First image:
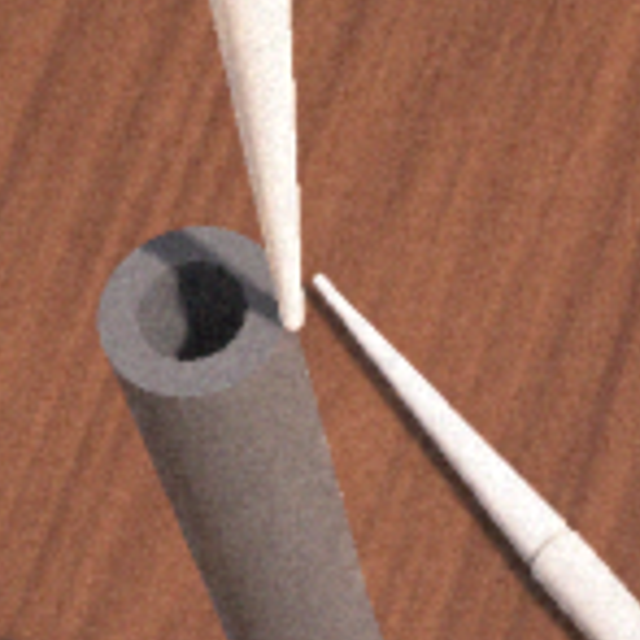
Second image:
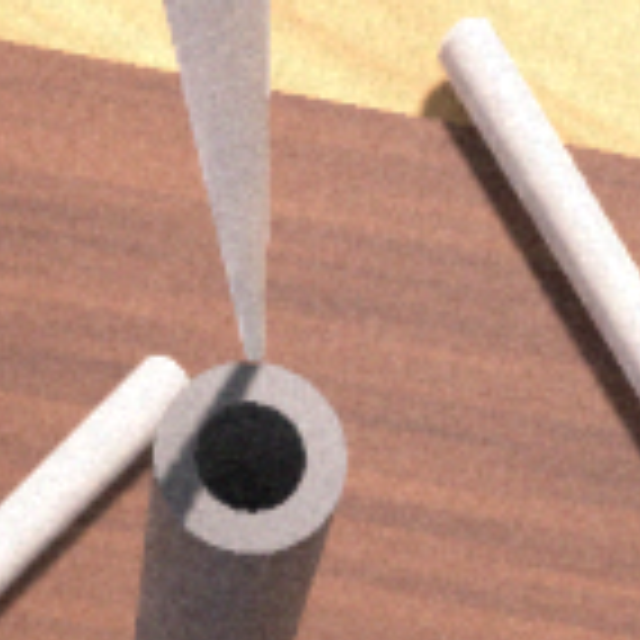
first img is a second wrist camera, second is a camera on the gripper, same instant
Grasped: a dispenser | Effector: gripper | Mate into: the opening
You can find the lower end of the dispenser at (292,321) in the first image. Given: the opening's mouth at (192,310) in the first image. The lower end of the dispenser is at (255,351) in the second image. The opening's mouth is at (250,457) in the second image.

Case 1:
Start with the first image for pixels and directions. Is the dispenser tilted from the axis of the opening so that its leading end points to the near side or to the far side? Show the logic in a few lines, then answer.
If it were straight, the dispenser would be seen about 32° from end-on
It's seen about 39° from end-on
Its tail end leans 39 - 32 = 7° to the far side, so its leading end points to the near side
So: Near side
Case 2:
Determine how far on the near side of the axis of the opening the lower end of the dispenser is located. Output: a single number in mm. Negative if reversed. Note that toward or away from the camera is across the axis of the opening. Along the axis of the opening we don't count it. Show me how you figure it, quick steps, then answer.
The first image: leading end at (292,321), opening at (192,310)
The second image: leading end at (255,351), opening at (250,457)
Let g be the gap along the axis, d the offset away from the first image's camera, and s the offset to the right in the first image
s ≈ 5.5 mm
In the first image it looks -2.5 mm out along the axis: 0.55 g + 0.84 d - 0.03 s = -2.5
In the second image it looks 5.8 mm out along the axis: 0.38 g - 0.56 d + 0.73 s = 5.8
Solving: g = 0.3 mm, d = -3.0 mm
So: 3.0
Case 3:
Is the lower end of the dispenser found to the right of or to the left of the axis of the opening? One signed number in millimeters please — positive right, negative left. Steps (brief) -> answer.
Leading end at (292,321), opening at (192,310)
Gap along the axis ≈ 0.2 mm
Pushed straight in, it lands at (293,323)
Its miss has a component of 92.9 px right
Scale that way ≈ 16.9 px/mm
Offset = 92.9 / 16.9 = 5.5 mm
So: 5.5
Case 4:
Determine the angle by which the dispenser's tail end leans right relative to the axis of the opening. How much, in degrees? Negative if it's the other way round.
5
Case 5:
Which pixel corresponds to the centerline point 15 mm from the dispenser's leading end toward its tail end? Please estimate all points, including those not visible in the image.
(268,138)
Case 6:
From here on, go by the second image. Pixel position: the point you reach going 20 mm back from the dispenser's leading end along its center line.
(235,165)
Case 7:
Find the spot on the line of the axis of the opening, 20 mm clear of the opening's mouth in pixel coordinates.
(283,300)
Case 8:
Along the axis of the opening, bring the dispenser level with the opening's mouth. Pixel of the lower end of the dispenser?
(254,353)
